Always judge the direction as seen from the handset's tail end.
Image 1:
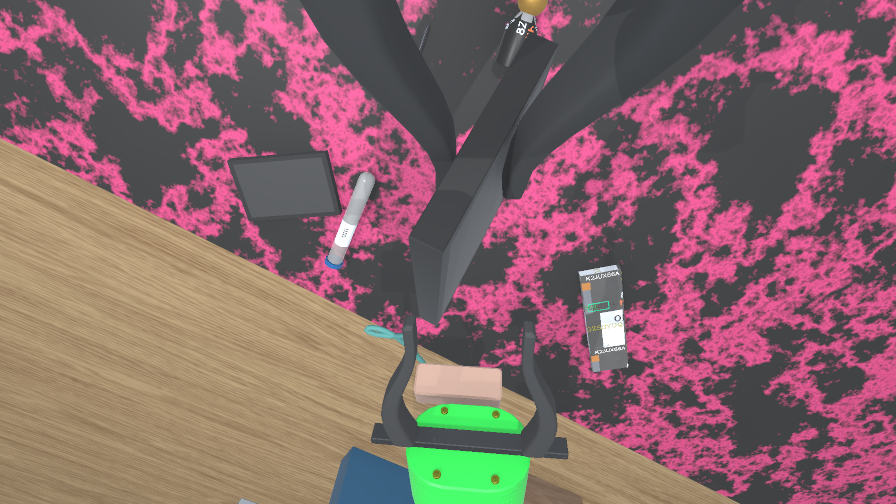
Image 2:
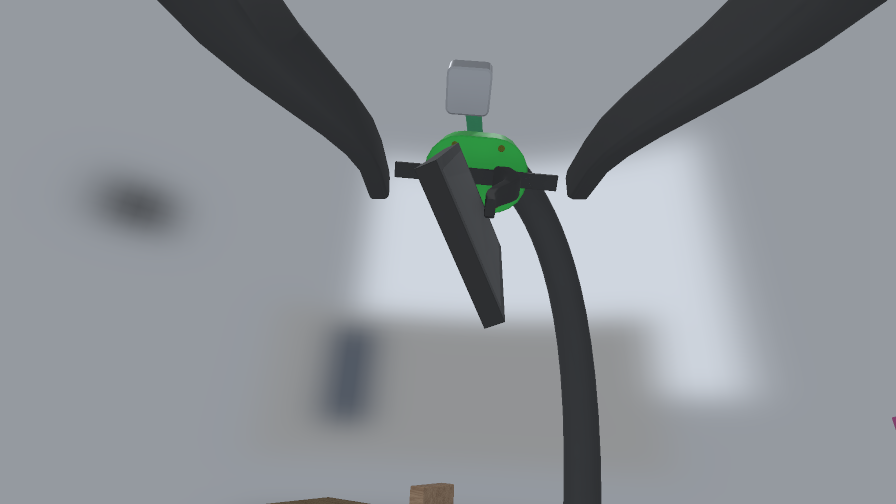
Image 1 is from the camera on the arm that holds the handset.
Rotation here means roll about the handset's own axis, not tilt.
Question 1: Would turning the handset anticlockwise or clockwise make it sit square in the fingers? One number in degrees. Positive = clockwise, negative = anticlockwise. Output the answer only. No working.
-28
